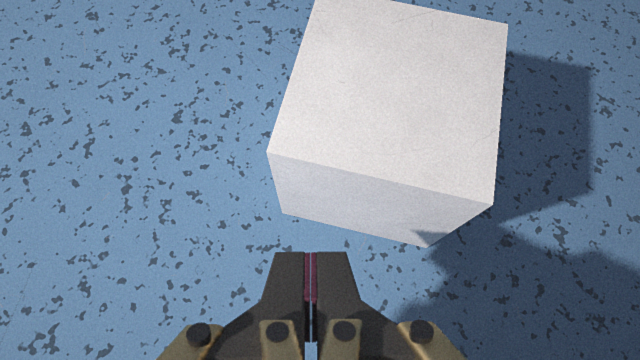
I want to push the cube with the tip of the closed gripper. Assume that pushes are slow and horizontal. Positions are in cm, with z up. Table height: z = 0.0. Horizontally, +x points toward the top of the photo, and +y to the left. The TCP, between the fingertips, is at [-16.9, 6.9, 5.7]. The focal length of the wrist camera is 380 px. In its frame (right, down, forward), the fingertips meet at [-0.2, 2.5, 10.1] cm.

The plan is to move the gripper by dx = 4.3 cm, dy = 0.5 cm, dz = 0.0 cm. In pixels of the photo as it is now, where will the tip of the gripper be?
[297, 129]

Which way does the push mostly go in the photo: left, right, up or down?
up

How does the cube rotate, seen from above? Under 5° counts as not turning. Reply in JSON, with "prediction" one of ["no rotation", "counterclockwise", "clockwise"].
{"prediction": "clockwise"}
